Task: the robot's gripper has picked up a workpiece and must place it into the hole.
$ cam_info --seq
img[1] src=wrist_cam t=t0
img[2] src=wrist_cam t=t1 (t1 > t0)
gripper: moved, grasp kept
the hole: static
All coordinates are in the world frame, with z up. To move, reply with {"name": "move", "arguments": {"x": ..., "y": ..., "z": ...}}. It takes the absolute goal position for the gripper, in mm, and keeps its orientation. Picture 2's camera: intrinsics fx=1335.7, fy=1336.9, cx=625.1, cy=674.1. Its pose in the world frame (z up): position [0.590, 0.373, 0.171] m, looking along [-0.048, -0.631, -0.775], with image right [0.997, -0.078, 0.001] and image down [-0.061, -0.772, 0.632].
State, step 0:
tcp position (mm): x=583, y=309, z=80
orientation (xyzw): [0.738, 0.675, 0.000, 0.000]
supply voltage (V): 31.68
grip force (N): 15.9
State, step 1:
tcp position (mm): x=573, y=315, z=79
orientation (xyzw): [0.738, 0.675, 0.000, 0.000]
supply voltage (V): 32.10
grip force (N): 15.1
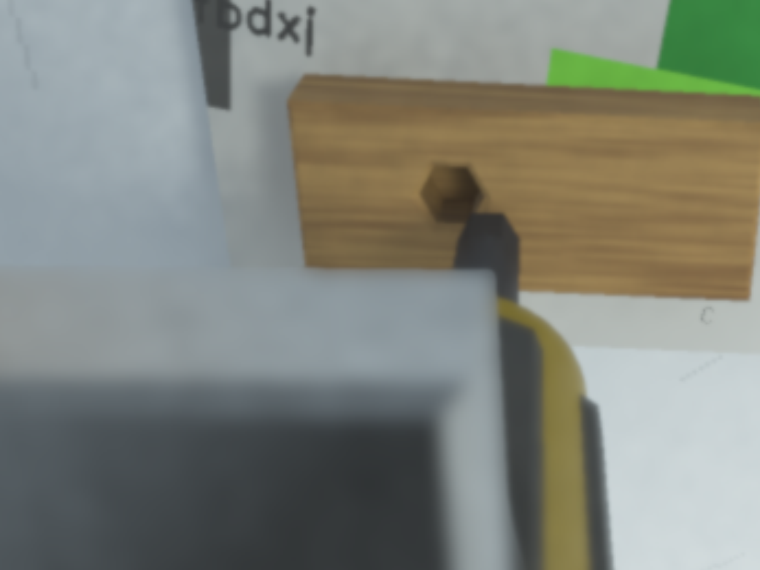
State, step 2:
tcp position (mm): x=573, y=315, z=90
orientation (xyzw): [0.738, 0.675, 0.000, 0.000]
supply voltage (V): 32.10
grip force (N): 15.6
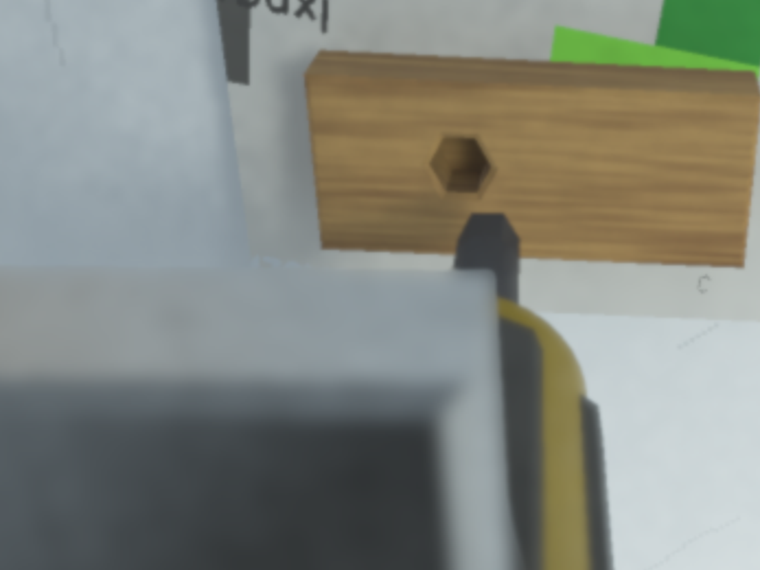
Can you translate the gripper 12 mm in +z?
{"name": "move", "arguments": {"x": 573, "y": 315, "z": 102}}
